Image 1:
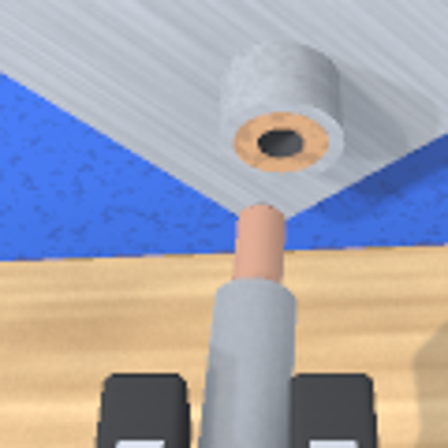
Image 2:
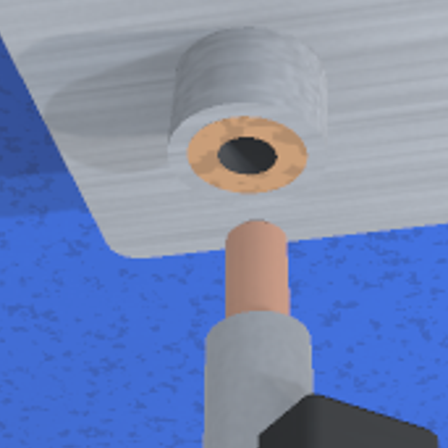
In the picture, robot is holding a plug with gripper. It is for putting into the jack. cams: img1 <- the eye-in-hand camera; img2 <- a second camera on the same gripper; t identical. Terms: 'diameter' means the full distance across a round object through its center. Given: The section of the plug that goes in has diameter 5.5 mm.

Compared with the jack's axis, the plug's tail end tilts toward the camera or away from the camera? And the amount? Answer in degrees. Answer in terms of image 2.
Toward, 3°

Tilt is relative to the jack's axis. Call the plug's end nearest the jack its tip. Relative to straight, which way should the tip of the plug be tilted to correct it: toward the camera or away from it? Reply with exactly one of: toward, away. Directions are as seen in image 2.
toward
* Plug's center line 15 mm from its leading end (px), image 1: (252, 336)
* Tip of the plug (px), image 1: (262, 213)
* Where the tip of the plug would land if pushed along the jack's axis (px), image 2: (260, 143)
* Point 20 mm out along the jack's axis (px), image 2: (237, 345)
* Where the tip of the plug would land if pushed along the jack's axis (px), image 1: (262, 142)
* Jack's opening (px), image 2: (247, 155)
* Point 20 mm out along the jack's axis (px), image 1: (284, 292)
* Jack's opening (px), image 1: (281, 143)

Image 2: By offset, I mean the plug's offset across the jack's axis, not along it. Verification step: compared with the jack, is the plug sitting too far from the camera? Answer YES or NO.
NO
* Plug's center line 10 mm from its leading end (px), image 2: (257, 331)
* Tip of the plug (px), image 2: (256, 233)

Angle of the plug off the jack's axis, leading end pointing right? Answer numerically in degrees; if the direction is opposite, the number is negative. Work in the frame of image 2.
-3

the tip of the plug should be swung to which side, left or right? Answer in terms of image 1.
left

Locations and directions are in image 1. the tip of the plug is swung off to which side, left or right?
right
